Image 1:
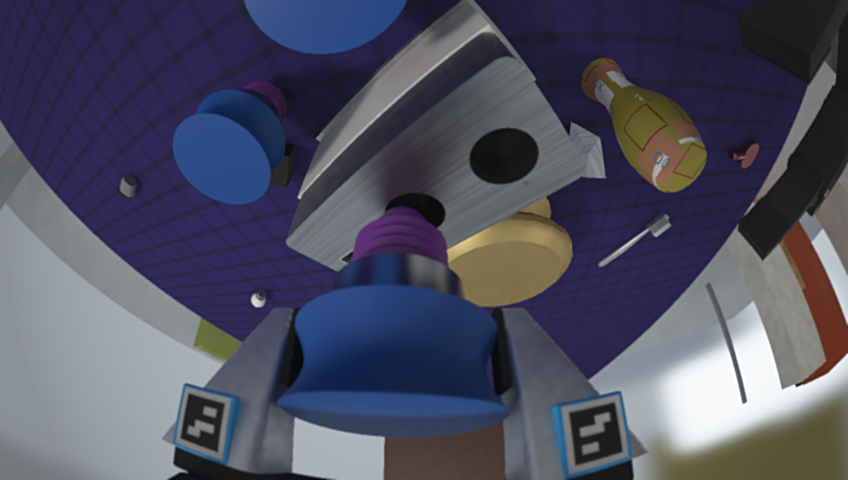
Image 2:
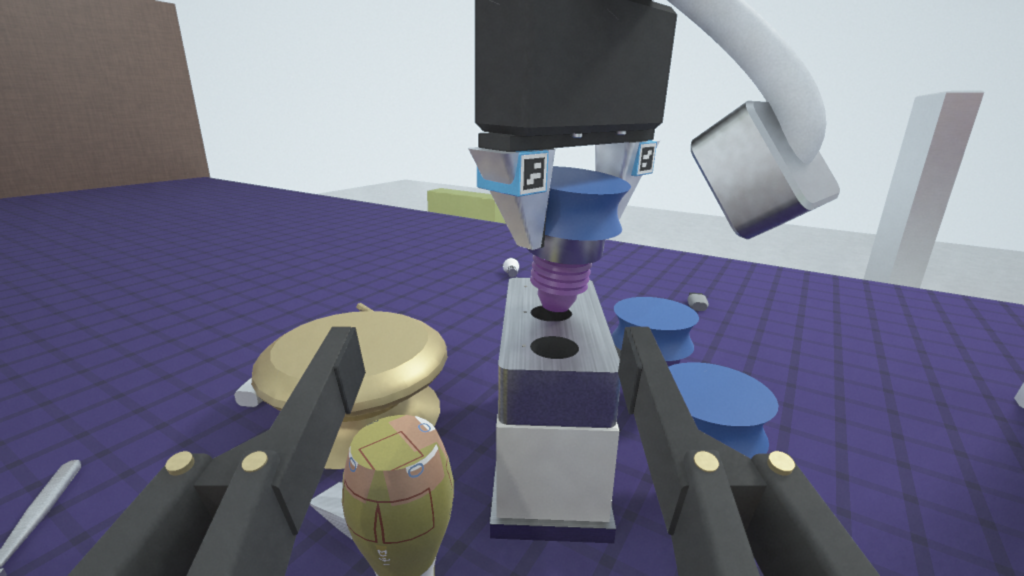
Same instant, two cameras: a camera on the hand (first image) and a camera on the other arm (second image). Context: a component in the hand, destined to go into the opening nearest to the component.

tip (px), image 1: [402, 222]
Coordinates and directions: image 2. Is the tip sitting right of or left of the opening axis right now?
right
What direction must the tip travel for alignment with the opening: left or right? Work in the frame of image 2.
left
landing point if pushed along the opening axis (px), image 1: [402, 217]
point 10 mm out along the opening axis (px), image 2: [551, 295]
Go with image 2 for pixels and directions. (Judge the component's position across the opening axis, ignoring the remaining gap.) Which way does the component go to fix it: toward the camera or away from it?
Toward the camera, 4.3 mm.
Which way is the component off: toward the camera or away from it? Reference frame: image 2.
Away from the camera, 4.3 mm.
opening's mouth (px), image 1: [415, 215]
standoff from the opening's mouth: 2.8 mm
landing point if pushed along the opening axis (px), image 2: [555, 309]
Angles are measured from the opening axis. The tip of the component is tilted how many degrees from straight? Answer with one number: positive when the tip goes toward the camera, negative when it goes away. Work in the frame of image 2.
-5°
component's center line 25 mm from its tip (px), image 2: [561, 263]
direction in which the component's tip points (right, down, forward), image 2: [-0.09, 0.90, 0.43]
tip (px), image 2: [555, 305]
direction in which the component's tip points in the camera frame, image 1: [-0.01, -0.71, 0.70]
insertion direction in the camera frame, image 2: [-0.01, 0.94, 0.35]
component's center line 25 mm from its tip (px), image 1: [399, 276]
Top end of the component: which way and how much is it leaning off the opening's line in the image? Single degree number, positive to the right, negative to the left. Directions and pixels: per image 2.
5°
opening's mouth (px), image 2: [551, 312]
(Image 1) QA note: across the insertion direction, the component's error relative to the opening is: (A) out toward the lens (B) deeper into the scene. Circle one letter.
B
